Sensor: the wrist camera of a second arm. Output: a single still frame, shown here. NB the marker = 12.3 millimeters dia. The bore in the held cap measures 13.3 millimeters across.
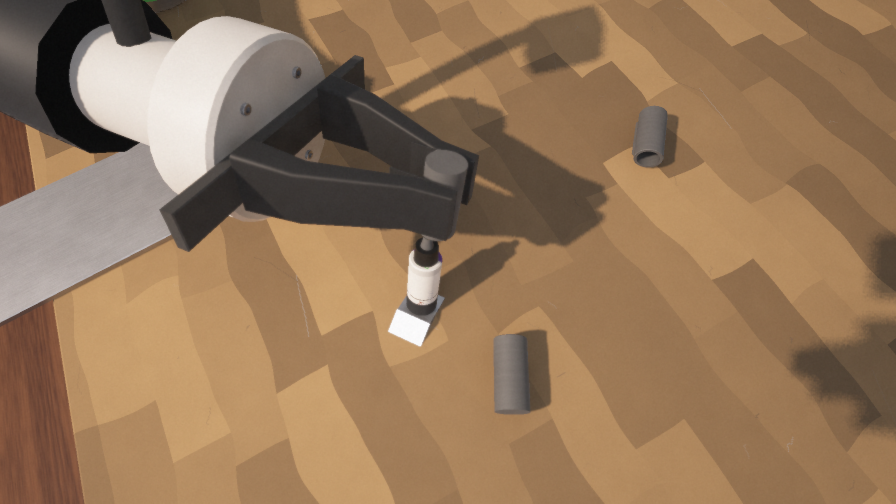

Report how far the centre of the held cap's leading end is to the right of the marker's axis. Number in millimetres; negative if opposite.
3
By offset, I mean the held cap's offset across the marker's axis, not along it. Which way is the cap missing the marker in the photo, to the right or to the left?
It's missing it to the right.
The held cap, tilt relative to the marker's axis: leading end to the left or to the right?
Left
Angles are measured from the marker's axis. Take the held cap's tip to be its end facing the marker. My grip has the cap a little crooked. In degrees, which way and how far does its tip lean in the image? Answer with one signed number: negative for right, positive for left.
2°
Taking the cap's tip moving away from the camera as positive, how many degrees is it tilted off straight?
-4°
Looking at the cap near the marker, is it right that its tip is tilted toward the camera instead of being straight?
Yes
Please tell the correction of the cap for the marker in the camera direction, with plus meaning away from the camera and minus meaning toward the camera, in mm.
+1 mm
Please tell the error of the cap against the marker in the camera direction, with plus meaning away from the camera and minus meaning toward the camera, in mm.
-1 mm
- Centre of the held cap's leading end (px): [436, 228]
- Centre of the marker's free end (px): [427, 236]
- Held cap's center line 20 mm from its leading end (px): [442, 192]
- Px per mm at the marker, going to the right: 2.2
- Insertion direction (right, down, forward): [-0.10, 0.66, 0.74]
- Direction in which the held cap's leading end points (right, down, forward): [-0.13, 0.71, 0.70]
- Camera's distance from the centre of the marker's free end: 21.7 cm
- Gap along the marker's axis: 7 mm
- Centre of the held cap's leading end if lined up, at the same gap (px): [429, 226]
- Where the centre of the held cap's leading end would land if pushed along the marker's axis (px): [435, 239]
